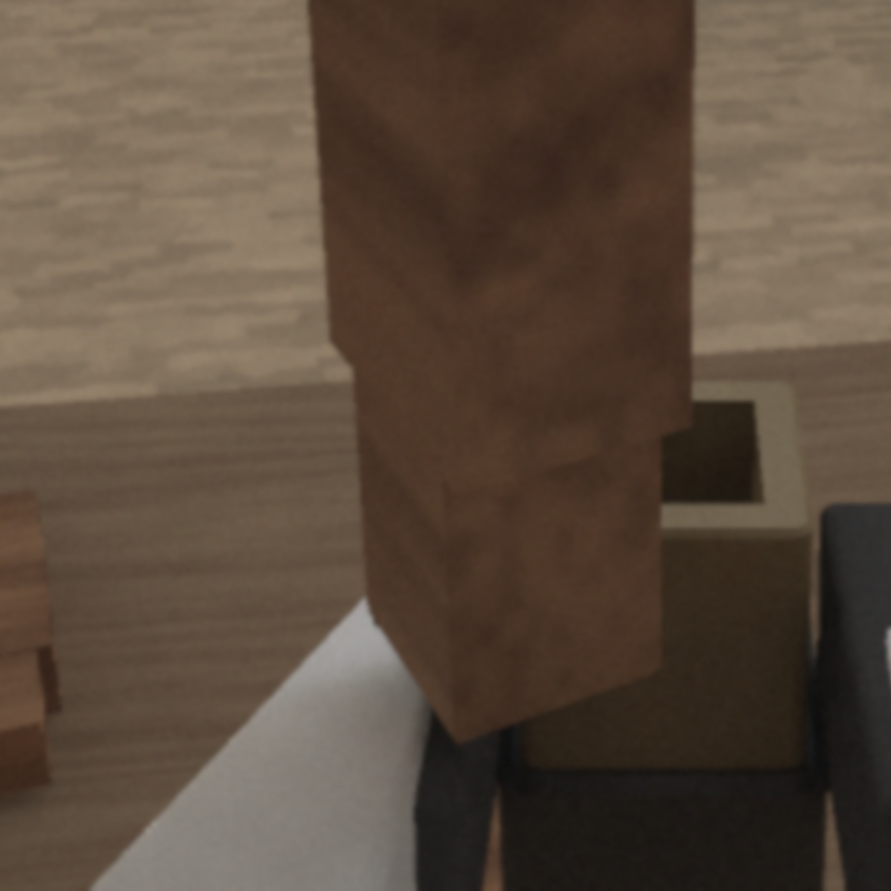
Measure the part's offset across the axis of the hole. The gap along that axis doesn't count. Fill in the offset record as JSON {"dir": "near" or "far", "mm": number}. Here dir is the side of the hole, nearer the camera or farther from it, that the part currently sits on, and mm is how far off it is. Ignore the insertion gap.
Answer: {"dir": "near", "mm": 19.4}
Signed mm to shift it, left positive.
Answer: -9.0 mm
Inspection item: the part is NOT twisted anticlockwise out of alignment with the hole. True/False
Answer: False
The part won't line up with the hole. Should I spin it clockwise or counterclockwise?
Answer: Spin it 29° clockwise.
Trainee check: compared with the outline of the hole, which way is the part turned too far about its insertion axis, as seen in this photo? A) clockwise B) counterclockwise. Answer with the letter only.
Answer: B
